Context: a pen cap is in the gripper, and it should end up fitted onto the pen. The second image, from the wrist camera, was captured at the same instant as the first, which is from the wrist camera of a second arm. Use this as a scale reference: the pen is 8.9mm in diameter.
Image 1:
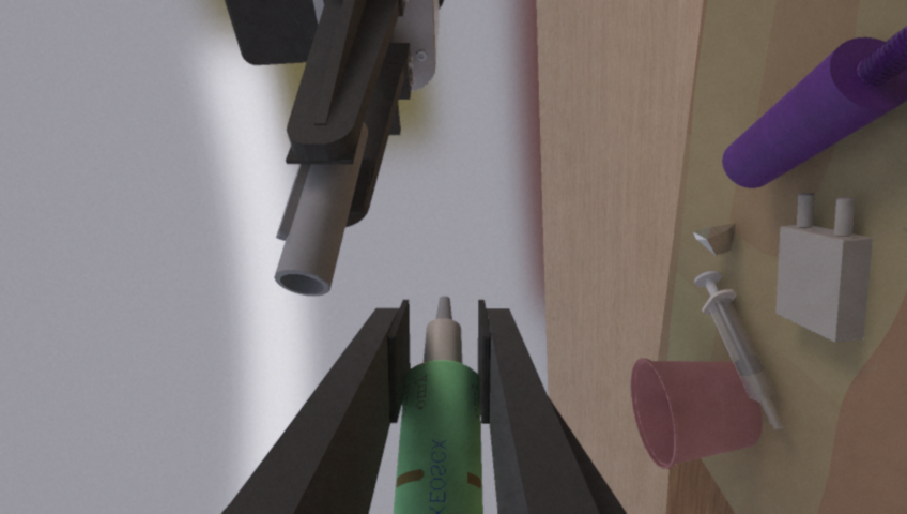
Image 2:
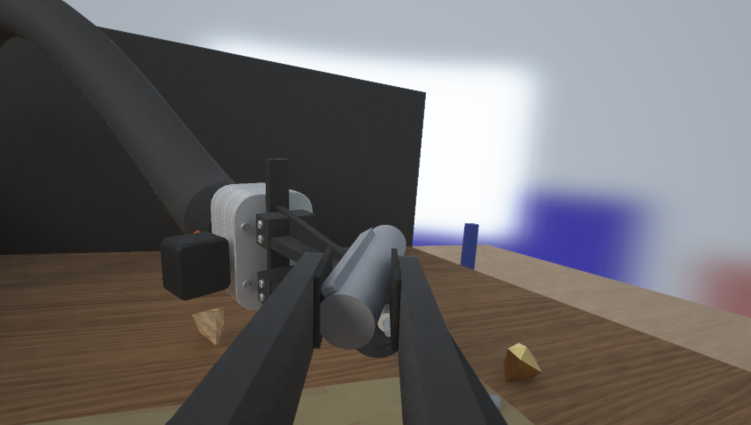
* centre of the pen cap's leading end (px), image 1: (302, 284)
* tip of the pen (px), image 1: (444, 299)
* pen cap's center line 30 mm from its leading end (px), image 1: (329, 187)
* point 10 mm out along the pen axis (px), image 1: (445, 267)
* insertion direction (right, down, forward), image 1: [-0.01, 0.75, -0.66]
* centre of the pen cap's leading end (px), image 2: (386, 243)
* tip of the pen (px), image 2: (388, 333)
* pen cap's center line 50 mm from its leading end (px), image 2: (347, 317)
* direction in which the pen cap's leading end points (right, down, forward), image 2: [0.20, -0.26, 0.94]
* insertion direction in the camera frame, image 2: [0.01, -0.19, 0.98]
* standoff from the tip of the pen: 2.7 mm
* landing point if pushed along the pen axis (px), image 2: (386, 241)
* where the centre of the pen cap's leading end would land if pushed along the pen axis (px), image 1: (299, 293)
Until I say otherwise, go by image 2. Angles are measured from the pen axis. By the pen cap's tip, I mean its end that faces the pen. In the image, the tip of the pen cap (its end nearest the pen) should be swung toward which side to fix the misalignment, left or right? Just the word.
left
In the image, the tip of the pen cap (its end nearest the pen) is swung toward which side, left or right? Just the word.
right
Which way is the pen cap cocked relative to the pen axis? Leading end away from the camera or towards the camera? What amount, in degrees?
towards, 3.6 degrees
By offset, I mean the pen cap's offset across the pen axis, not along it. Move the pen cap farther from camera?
Yes
